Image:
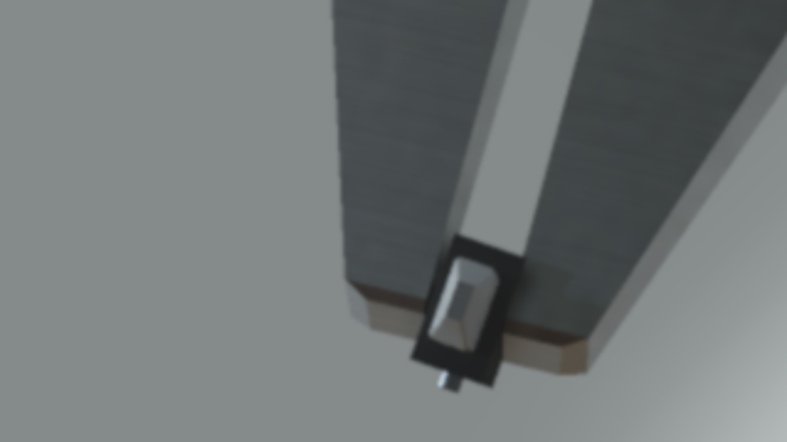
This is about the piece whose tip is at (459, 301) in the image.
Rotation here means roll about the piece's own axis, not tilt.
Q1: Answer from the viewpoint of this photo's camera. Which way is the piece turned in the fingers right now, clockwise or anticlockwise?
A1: Clockwise

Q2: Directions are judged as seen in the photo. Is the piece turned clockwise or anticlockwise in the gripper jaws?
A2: Clockwise
